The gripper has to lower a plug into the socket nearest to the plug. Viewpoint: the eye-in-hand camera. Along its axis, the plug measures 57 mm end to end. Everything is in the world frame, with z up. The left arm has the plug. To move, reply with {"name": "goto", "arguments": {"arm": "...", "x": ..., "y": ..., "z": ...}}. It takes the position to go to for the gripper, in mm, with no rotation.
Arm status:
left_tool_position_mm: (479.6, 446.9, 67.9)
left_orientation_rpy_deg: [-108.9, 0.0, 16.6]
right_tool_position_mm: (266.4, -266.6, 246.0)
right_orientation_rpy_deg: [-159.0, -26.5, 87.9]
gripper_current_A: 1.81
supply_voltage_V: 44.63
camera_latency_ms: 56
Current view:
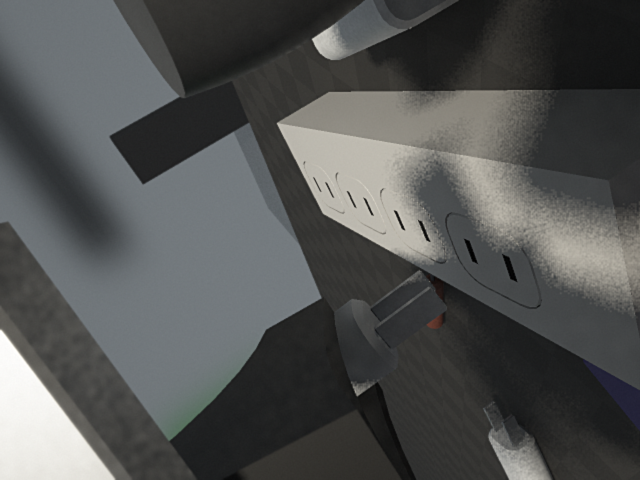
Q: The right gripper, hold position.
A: {"name": "goto", "arguments": {"arm": "right", "x": 266.4, "y": -266.6, "z": 246.0}}
